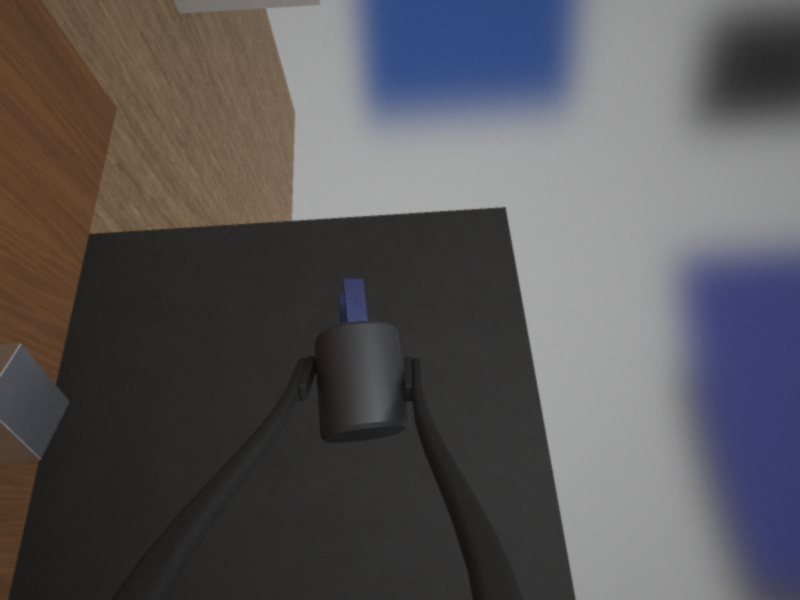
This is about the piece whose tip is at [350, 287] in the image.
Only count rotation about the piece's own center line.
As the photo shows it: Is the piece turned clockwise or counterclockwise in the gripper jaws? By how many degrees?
14° clockwise
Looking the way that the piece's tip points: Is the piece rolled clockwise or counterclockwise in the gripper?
clockwise
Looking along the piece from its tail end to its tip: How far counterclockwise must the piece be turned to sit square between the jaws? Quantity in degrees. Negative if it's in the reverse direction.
14
